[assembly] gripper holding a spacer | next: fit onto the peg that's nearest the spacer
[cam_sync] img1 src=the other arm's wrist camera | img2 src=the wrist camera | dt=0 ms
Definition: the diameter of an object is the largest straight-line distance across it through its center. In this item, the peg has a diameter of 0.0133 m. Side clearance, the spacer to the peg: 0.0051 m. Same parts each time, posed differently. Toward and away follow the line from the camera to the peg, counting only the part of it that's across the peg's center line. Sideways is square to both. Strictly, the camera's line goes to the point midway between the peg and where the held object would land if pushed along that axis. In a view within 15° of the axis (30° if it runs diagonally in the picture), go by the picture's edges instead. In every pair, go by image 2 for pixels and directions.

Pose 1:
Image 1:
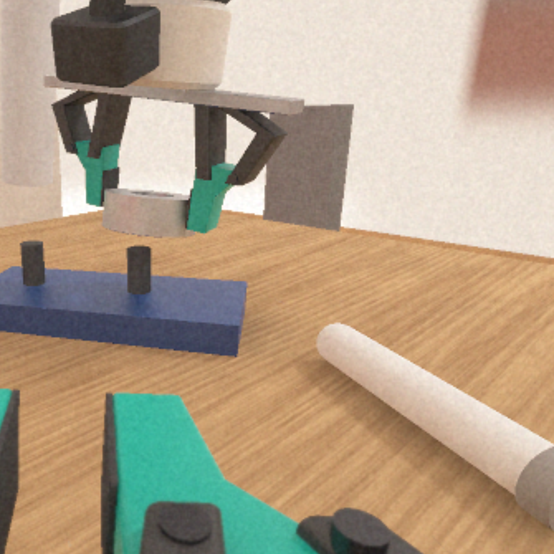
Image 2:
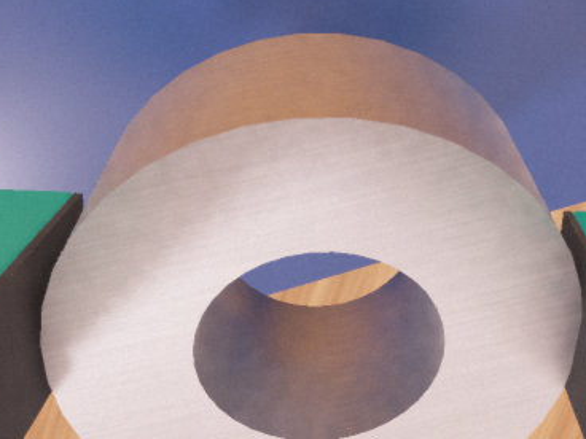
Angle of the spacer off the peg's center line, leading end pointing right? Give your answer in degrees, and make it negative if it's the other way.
4.4
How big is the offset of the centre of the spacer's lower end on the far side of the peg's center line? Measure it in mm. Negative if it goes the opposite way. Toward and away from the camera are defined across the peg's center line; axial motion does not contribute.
-1
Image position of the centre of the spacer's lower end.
(319, 228)

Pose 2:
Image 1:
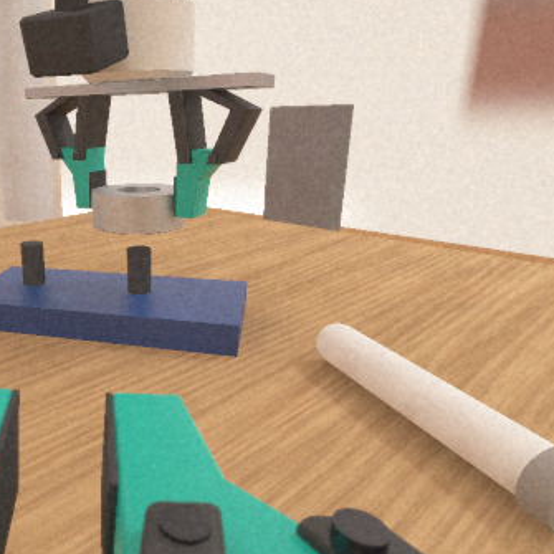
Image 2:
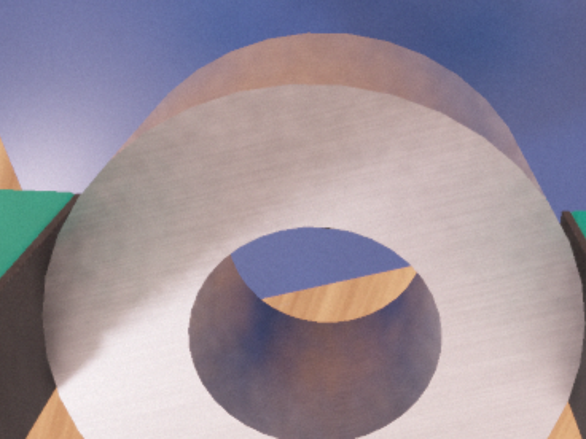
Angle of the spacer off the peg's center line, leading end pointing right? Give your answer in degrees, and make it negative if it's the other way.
0.0
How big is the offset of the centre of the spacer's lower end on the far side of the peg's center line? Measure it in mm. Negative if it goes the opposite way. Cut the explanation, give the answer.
0
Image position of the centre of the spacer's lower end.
(327, 236)

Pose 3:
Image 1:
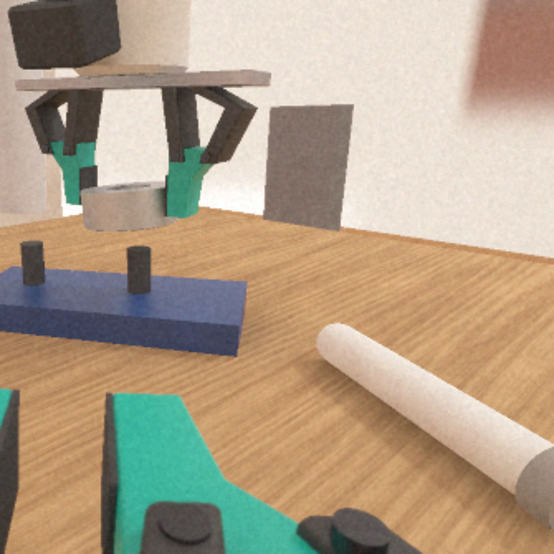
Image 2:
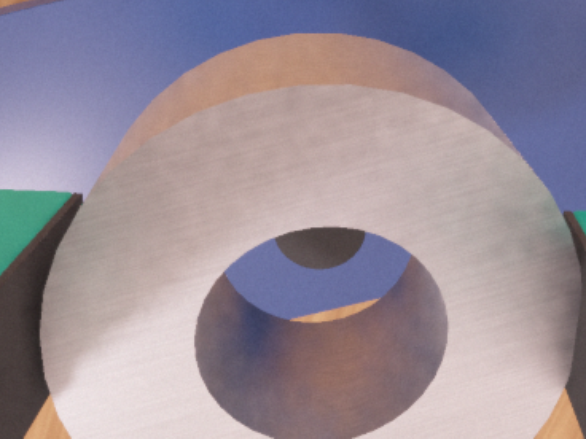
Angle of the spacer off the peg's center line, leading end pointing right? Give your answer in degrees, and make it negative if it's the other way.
-4.3
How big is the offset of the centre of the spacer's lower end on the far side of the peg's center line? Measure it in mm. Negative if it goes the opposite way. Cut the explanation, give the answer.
-8
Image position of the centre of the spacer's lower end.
(317, 236)

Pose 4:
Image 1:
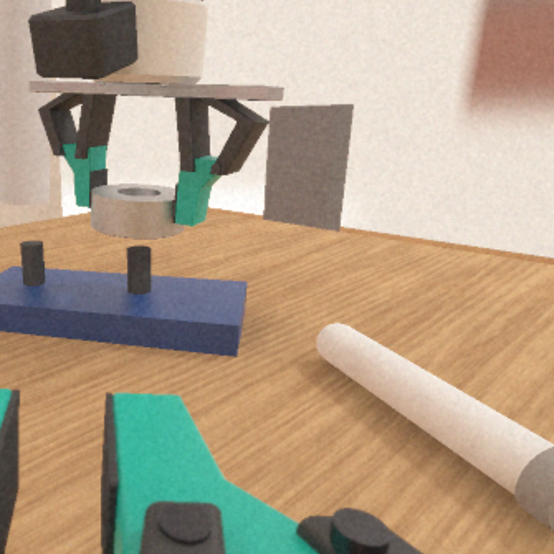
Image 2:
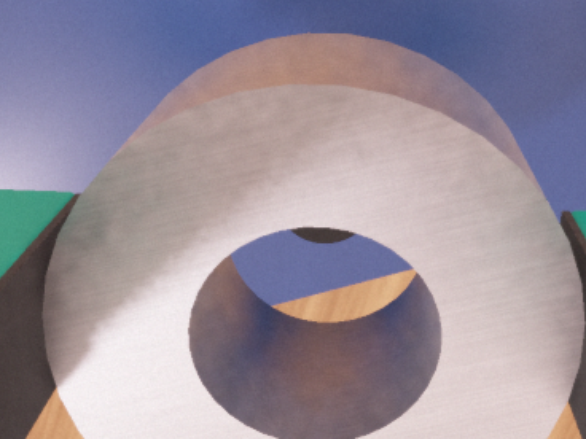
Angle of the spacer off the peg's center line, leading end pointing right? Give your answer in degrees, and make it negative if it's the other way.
4.1
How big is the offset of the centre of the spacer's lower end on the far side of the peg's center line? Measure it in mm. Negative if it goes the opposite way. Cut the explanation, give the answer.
-2
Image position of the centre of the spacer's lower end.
(327, 236)

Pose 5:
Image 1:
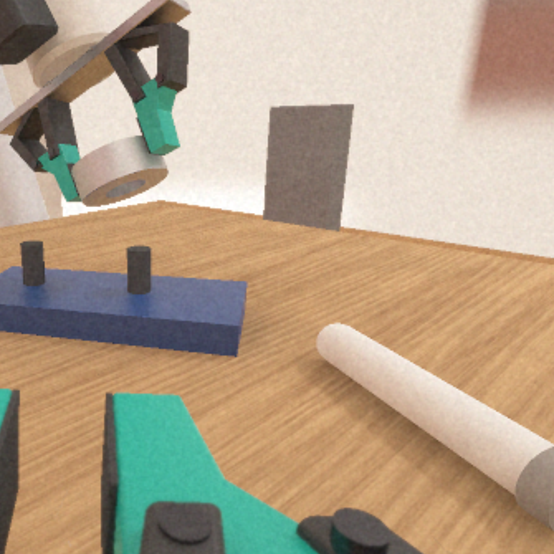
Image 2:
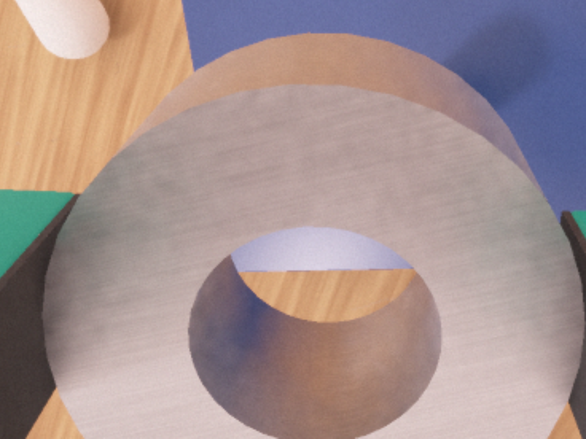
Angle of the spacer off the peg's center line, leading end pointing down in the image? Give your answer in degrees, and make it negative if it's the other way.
-22.3
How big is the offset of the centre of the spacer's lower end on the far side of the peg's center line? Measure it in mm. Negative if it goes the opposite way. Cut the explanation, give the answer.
-6
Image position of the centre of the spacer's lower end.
(327, 236)
